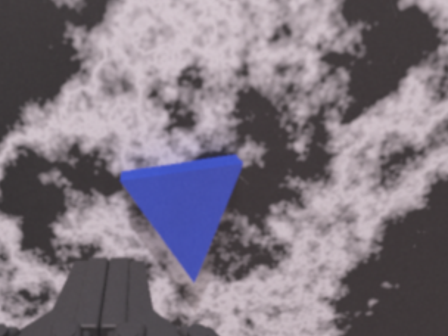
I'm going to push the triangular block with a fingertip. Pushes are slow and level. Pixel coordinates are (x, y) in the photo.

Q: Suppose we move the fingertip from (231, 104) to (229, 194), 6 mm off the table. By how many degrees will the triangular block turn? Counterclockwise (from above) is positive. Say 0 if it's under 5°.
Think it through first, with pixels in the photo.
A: In the photo, it goes mostly down.
The center of mass is at (184, 206).
The push's line passes right of the center of mass.
Pushing down, right of the center of mass, turns it clockwise.
Answer: -36
